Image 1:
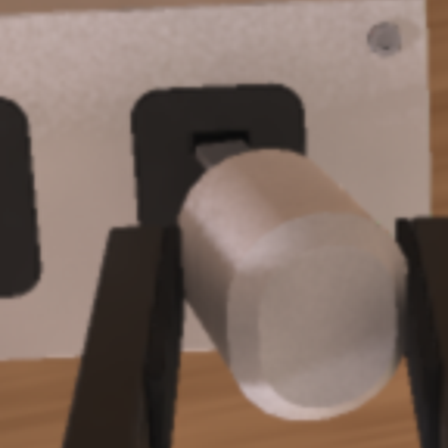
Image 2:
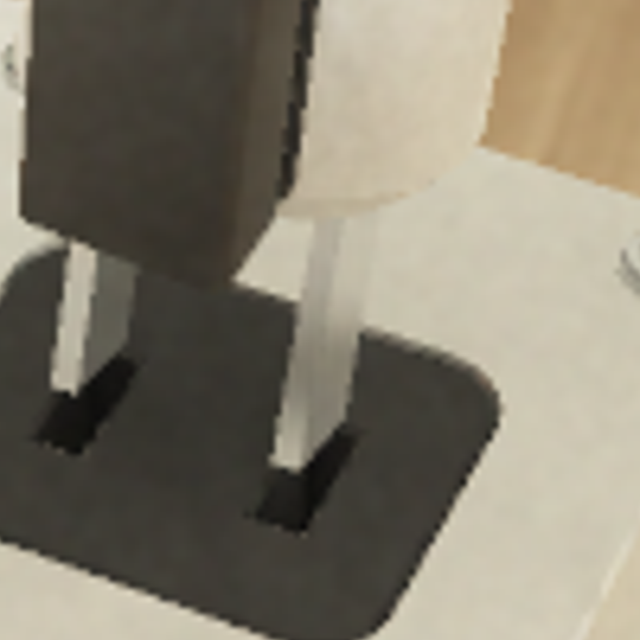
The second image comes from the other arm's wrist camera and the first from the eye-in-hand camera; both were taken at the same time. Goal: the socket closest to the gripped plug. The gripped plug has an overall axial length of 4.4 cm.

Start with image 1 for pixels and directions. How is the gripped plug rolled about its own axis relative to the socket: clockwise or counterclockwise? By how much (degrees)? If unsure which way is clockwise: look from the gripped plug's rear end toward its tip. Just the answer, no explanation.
clockwise, 1°
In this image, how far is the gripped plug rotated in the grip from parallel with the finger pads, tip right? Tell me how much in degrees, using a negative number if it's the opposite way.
-17
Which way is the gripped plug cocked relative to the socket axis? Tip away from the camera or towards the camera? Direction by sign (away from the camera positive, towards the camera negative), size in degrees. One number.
3
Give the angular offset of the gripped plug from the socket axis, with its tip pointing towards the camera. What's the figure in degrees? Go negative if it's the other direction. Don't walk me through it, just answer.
-3
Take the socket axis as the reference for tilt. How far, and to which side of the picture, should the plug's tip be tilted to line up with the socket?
16° to the right
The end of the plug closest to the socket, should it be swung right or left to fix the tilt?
It should be swung right.
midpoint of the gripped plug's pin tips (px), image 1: (220, 194)
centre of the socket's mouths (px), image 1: (221, 188)
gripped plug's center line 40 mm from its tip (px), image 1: (315, 311)
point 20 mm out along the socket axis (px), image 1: (217, 247)
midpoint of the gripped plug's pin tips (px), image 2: (196, 408)
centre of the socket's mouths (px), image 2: (196, 434)
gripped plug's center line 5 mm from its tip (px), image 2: (209, 326)
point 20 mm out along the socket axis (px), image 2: (209, 158)
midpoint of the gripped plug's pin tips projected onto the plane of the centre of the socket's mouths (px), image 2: (195, 435)
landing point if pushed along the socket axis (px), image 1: (221, 188)
